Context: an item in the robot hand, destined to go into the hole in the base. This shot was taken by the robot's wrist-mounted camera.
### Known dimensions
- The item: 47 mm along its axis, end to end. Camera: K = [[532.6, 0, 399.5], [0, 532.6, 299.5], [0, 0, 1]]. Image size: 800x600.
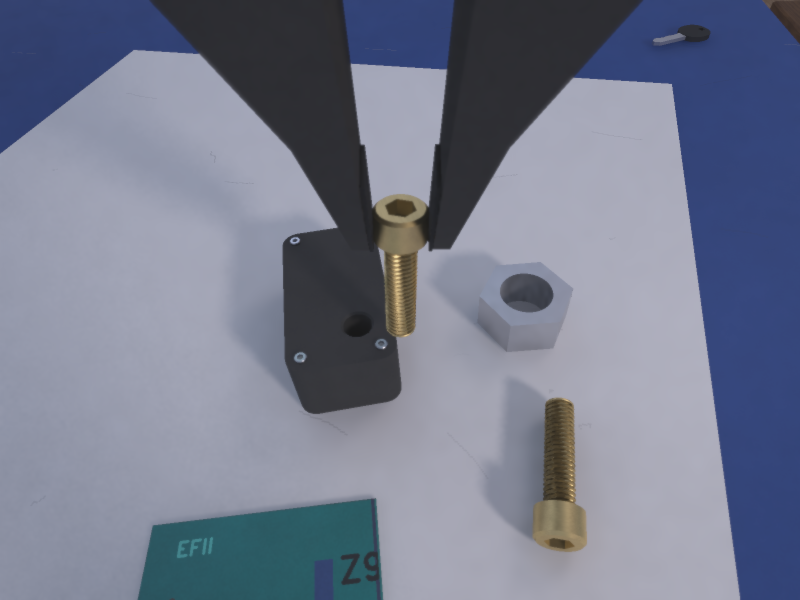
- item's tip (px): (400, 327)
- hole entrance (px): (357, 324)
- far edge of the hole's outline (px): (356, 313)
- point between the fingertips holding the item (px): (400, 234)
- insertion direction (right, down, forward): [0.06, 0.66, 0.75]
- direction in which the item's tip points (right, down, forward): [0.00, 0.72, 0.70]
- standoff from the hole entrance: 9.2 mm
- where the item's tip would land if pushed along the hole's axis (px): (402, 343)
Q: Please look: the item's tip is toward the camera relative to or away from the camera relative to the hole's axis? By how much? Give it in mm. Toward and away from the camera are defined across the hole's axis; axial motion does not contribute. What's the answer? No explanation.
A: toward, 11.5 mm
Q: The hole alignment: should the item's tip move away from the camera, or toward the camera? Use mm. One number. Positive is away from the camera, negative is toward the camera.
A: 11.5
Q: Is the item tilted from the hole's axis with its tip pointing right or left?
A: left
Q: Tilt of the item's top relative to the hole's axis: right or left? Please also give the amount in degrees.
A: right, 4 deg
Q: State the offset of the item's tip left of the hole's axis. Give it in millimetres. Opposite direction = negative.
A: -14.6
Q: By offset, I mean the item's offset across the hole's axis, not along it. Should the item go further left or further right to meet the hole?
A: left
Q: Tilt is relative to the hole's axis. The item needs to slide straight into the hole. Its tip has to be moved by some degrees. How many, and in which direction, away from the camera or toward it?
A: 4 degrees, away from the camera.
